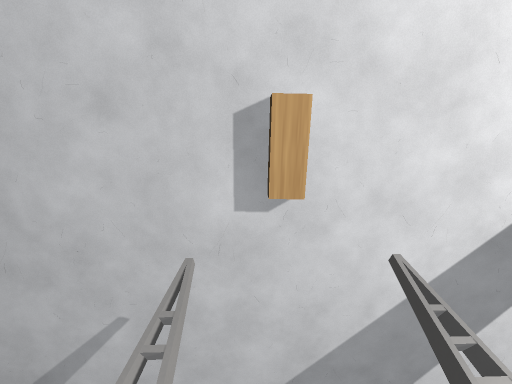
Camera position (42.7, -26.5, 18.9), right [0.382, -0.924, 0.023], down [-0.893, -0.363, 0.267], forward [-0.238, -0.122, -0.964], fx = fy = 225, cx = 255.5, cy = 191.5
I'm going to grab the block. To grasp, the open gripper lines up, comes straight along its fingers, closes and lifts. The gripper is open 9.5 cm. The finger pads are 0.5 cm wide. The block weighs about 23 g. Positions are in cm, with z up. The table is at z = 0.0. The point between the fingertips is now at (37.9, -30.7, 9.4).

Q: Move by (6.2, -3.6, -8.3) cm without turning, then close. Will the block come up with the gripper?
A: No.

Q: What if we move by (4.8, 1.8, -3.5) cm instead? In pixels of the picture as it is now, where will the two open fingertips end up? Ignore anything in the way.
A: (205, 147) and (371, 145)

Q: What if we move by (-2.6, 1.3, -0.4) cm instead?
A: (156, 289) and (339, 285)

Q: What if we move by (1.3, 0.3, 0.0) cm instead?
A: (195, 236) and (398, 232)
